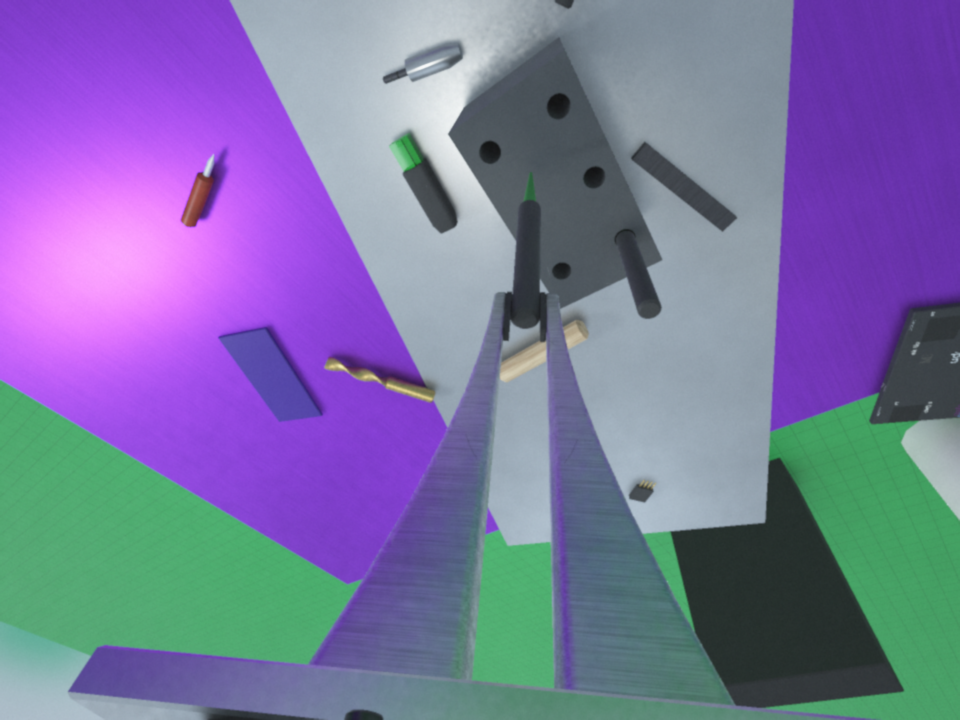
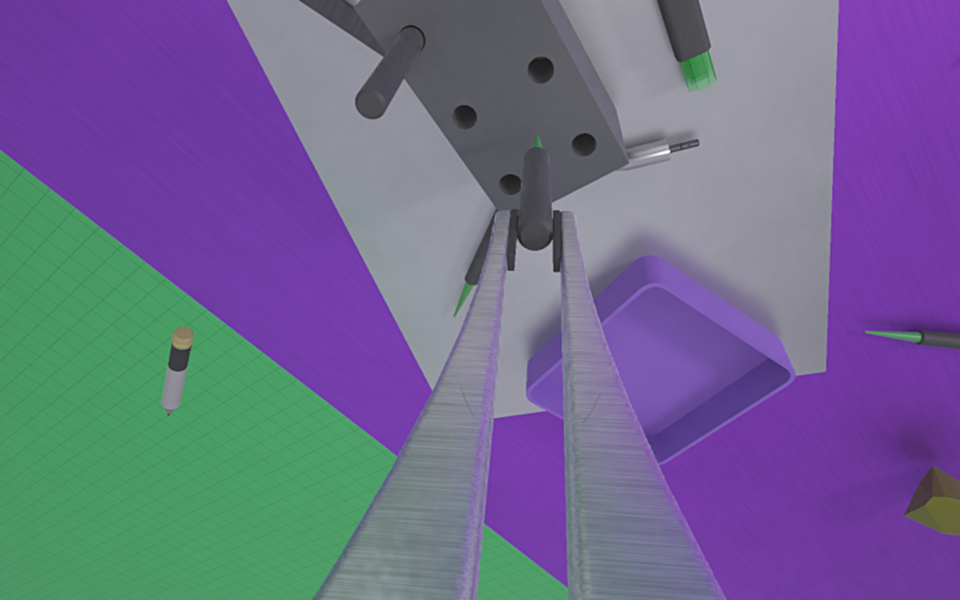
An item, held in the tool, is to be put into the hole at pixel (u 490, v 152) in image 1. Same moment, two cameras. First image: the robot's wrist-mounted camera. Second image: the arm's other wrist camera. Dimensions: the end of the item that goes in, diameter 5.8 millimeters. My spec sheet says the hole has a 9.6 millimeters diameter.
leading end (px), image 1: (531, 173)
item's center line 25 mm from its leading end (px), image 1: (529, 203)
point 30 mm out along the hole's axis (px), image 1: (484, 174)
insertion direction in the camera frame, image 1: [0.09, -0.62, 0.78]
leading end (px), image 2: (537, 136)
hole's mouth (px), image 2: (583, 145)
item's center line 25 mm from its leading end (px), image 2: (536, 155)
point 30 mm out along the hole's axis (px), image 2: (587, 181)
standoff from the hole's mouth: 0.0076 m
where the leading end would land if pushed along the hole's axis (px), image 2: (537, 128)
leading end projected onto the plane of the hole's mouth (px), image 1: (531, 167)

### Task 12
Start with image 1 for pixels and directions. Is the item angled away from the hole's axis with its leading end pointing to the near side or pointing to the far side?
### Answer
near side

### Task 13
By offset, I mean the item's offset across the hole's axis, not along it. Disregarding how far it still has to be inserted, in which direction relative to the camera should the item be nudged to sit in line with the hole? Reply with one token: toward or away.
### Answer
toward

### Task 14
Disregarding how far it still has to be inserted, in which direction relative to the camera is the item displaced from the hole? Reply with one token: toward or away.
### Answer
away

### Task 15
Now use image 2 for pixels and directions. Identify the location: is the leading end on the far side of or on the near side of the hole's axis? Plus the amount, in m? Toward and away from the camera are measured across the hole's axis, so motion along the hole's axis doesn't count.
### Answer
near side, 0.0080 m
